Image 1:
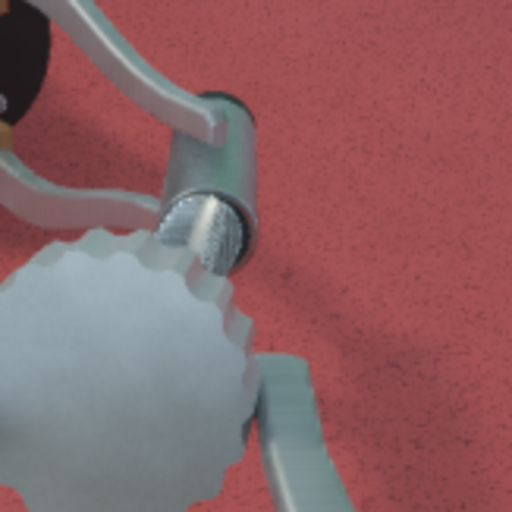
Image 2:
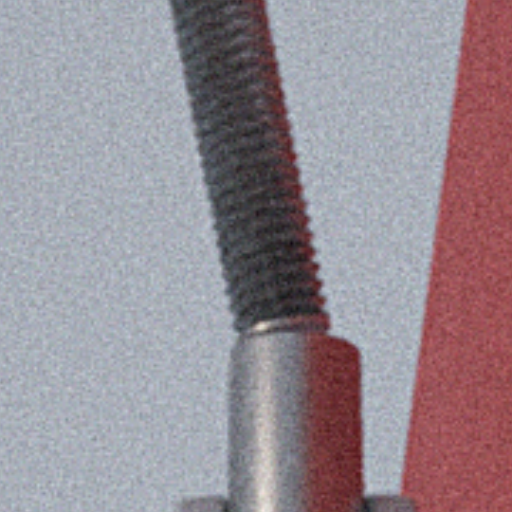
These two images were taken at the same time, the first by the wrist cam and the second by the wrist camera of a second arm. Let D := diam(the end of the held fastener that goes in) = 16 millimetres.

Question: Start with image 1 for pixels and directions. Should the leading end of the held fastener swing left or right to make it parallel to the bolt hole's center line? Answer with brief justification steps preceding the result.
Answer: Leading end at (203, 233)
50 mm back along its center line: (160, 303)
If it were straight, that would be at (194, 359)
The difference has a component of 37.7 px left
At about 6.22 px/mm, that's 37.7 / 6.22 = 6.1 mm
Its tail end leans asin(6.1 / 50) = 7° that way, so its leading end points right
Answer: left

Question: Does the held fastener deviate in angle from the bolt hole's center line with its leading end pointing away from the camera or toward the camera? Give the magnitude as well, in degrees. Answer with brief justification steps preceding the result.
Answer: Leading end at (203, 233)
50 mm back along its center line: (160, 303)
If it were straight, that would be at (194, 359)
The difference has a component of 50.1 px toward the camera
At about 5.45 px/mm, that's 50.1 / 5.45 = 9.2 mm
Its tail end leans asin(9.2 / 50) = 11° that way, so its leading end points away from the camera
Answer: 11° away

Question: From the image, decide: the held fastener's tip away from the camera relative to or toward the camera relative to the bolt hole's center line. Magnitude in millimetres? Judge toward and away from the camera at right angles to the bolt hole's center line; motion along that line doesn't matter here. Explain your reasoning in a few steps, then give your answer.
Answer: Image 1: leading end at (203, 233), bolt hole at (207, 235)
Image 2: leading end at (284, 337), bolt hole at (295, 353)
Let g be the gap along the axis, d the offset away from image 1's camera, and s the offset to the right in image 1
s ≈ -0.8 mm
In image 1 it looks -0.5 mm out along the axis: 0.41 g + 0.91 d = -0.5
In image 2 it looks 2.4 mm out along the axis: 0.94 g + 0.01 d - 0.33 s = 2.4
Solving: g = 2.3 mm, d = -1.6 mm
Answer: 1.6 mm toward

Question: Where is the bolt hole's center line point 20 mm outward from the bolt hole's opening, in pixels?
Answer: (204, 280)

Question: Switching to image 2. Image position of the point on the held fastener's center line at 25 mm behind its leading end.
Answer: (254, 187)

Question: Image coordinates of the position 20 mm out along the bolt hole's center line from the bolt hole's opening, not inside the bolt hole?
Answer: (294, 235)

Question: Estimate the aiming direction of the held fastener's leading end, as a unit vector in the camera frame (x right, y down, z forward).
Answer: [0.20, 0.97, -0.14]

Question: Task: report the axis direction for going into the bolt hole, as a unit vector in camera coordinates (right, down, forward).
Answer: [0.02, 0.96, -0.27]

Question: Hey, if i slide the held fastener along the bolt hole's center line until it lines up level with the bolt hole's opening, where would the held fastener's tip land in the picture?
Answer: (284, 351)

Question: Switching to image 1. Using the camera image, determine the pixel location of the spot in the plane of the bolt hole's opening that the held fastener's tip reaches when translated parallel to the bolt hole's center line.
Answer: (203, 228)

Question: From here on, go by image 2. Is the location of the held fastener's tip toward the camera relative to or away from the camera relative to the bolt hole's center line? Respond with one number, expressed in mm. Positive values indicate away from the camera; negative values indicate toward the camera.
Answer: -0.8
